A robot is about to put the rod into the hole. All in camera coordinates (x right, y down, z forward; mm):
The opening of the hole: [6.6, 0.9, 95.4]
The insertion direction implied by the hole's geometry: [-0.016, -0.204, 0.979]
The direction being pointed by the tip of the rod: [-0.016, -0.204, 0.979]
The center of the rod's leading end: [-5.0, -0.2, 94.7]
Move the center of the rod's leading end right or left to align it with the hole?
right

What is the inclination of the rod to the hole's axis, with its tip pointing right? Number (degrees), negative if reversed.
0

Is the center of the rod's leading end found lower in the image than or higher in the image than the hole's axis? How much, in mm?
1.3 mm higher
